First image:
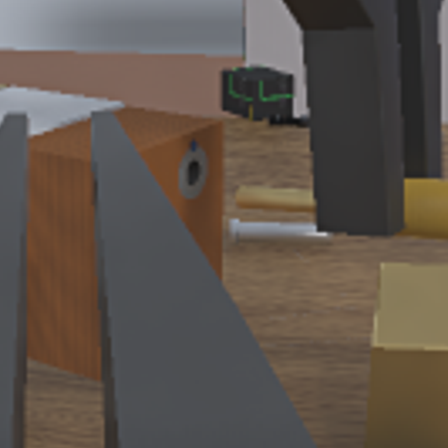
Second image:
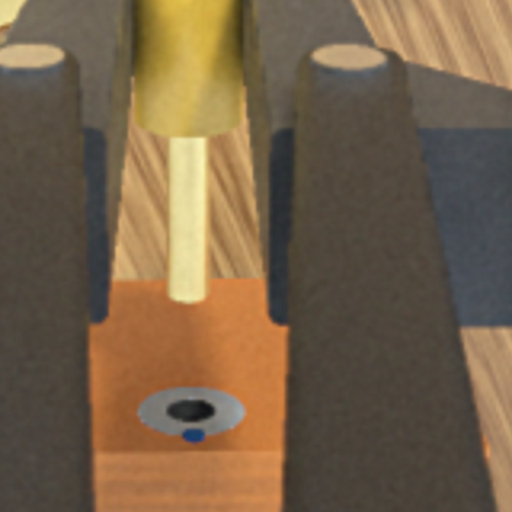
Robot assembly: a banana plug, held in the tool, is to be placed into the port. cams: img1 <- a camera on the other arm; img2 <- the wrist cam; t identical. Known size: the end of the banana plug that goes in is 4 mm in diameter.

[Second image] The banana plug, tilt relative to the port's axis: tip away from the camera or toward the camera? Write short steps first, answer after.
Tip at (188, 297)
20 mm back along its center line: (188, 96)
If it were straight, that would be at (187, 90)
The difference has a component of 5.4 px toward the camera
At about 2.8 px/mm, that's 5.4 / 2.8 = 1.9 mm
Its back end leans asin(1.9 / 20) = 5° that way, so its tip points away from the camera
Answer: Away
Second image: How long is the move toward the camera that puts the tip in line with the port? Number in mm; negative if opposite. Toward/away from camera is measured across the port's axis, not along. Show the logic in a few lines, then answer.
The second image: tip at (188, 297), port at (191, 411)
The first image: tip at (238, 196), port at (192, 172)
Let g be the gap along the axis, d the offset away from the second image's camera, and s the offset to the right in the second image
s ≈ -0.3 mm
In the second image it looks 10.2 mm out along the axis: 0.9 g + 0.44 d = 10.2
In the first image it looks 2.8 mm across the axis (down is positive): 0.96 d + 0.29 s = 2.8
Solving: g = 9.9 mm, d = 3.0 mm
Answer: 3.0
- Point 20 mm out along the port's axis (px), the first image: (288, 189)
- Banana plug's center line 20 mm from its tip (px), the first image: (338, 203)
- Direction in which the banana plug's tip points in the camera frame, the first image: [-0.77, 0.02, 0.64]
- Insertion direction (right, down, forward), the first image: [-0.77, -0.07, 0.63]
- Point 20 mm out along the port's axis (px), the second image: (190, 203)
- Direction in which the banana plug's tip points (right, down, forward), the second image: [0.00, 0.97, 0.23]
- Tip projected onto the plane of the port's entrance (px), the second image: (188, 396)
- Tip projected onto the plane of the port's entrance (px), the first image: (193, 188)
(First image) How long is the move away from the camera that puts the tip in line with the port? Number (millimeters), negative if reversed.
-1.1
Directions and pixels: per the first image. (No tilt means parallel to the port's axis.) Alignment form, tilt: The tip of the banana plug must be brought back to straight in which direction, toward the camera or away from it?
The tip must be brought back 2° toward the camera.
